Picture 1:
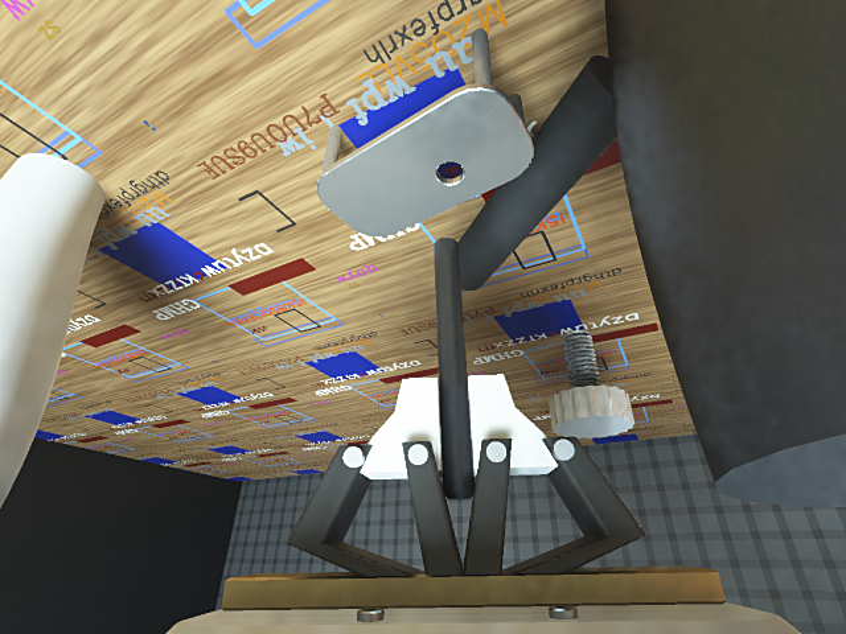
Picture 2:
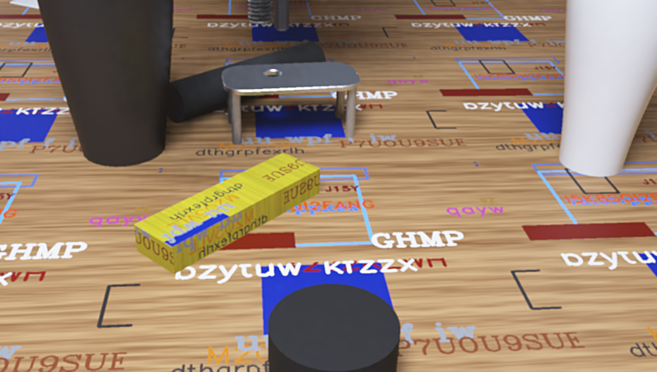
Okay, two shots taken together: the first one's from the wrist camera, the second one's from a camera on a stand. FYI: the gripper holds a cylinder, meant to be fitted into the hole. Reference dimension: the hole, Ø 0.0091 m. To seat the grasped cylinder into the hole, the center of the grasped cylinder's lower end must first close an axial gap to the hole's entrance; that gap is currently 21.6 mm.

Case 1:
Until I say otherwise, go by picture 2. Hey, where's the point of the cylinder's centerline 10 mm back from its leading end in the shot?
(281, 10)
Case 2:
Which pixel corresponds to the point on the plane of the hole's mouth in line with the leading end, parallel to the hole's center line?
(281, 68)
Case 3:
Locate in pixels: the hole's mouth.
(272, 73)
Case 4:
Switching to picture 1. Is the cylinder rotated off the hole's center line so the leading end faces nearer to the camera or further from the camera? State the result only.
Nearer
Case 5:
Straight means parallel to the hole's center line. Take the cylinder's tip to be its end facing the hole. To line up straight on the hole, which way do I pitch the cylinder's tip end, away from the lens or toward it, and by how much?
Away from the lens, 4°
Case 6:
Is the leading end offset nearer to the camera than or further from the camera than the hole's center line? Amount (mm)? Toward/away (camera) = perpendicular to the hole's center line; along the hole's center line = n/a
Further, 8.4 mm
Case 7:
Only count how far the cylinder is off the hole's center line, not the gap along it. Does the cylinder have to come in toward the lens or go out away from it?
in
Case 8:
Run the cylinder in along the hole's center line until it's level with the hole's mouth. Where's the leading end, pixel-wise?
(445, 193)
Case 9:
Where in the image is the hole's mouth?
(450, 173)
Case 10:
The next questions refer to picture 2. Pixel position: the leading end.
(281, 29)
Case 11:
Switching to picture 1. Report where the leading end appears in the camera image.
(445, 242)
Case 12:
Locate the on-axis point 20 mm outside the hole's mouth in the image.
(450, 220)
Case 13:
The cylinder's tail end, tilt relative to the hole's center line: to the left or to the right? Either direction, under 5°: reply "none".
none
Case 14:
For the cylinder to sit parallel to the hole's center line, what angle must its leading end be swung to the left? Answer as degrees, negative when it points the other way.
-2
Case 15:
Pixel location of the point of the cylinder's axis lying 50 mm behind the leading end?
(453, 395)
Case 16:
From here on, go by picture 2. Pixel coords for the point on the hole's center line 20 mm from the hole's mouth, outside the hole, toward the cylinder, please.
(272, 36)
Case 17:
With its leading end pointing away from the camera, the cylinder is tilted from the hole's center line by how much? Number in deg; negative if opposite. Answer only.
-4
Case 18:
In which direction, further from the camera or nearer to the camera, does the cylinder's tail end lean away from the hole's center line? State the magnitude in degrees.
Further, 4°
